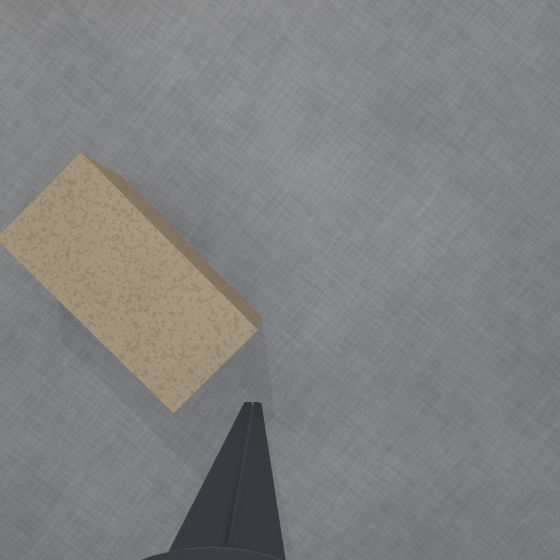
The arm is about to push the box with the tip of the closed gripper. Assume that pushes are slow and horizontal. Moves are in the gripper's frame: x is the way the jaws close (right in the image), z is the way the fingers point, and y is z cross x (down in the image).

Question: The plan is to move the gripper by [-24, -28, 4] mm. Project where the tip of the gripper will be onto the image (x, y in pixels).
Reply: [199, 347]

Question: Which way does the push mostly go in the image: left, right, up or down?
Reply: up

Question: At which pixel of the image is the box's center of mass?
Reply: [144, 282]

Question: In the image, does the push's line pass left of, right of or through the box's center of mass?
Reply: Through it

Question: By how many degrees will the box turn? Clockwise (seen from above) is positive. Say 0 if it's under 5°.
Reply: 0
